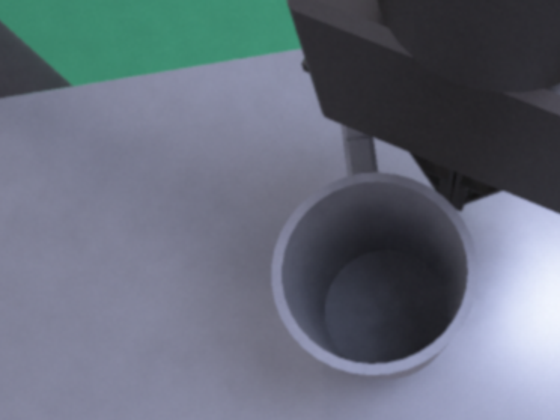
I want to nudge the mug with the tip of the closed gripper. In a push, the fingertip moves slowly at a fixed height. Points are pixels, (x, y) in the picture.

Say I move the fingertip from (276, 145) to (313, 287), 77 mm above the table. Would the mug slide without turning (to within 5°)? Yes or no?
No
